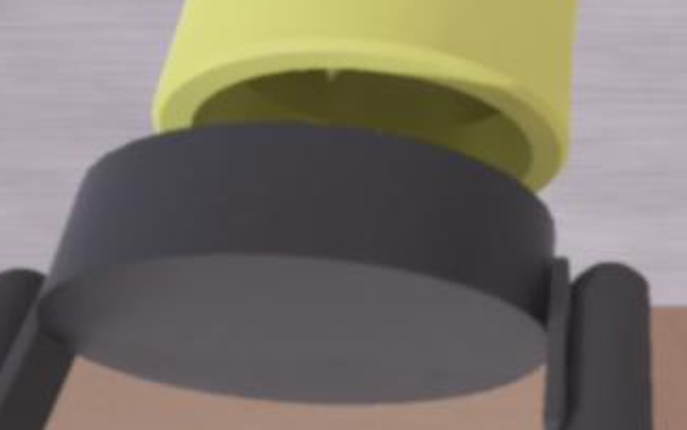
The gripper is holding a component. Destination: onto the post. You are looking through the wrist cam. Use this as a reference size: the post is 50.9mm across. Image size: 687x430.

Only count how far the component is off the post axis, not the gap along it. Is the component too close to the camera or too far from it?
Too far
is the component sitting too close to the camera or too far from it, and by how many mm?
too far from the camera, 3.3 mm
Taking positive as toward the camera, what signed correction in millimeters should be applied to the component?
+3.3 mm
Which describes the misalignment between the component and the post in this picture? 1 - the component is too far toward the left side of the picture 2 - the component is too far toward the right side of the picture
1
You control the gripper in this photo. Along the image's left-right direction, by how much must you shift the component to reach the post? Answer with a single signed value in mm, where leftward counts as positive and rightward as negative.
-3.0 mm
